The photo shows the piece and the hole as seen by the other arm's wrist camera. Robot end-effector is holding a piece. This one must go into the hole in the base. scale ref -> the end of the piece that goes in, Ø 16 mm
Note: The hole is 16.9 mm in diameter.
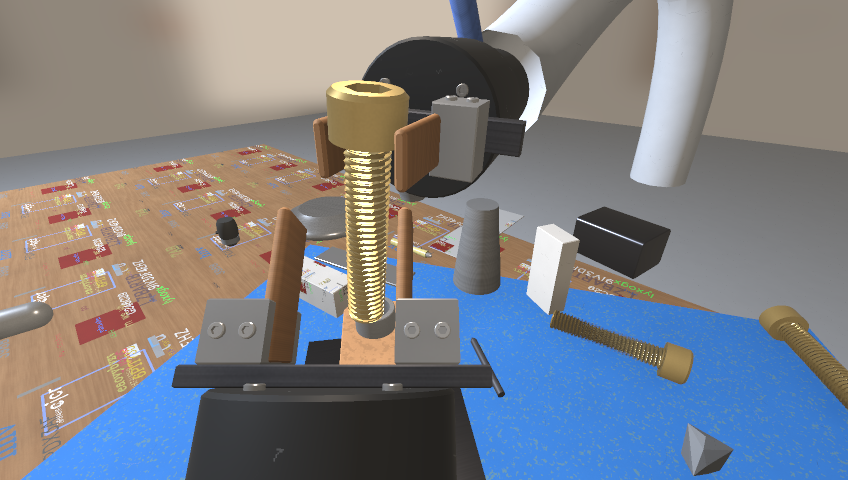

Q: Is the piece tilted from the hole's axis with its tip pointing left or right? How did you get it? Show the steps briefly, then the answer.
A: Tip at (366,311)
50 mm back along its center line: (367,211)
If it were straight, that would be at (355,206)
The difference has a component of 11.4 px right
At about 2.75 px/mm, that's 11.4 / 2.75 = 4.1 mm
Its tail end leans asin(4.1 / 50) = 5° that way, so its tip points left
So: Left

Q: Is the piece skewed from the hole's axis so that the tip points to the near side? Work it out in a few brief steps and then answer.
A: If it were straight, the piece would be seen about 51° from end-on
It's seen about 45° from end-on
Its tail end leans 51 - 45 = 6° to the near side, so its tip points to the far side
So: No

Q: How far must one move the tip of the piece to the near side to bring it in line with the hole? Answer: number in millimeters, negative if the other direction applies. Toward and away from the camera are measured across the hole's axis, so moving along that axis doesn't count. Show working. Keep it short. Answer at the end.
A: Tip at (366,311), hole at (374,307)
Gap along the axis ≈ 23.2 mm
Pushed straight in, it lands at (370,350)
Its miss has a component of 41.4 px to the near side
Scale that way ≈ 1.33 px/mm
Offset = 41.4 / 1.33 = 31.1 mm
So: -31.1

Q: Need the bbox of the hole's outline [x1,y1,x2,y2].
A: [358, 297, 389, 317]

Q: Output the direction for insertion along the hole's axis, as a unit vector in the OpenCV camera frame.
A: [0.01, 0.88, 0.48]

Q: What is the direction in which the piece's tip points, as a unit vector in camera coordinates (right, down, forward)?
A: [-0.09, 0.83, 0.55]

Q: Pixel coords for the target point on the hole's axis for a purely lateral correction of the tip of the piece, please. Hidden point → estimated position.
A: (371,271)
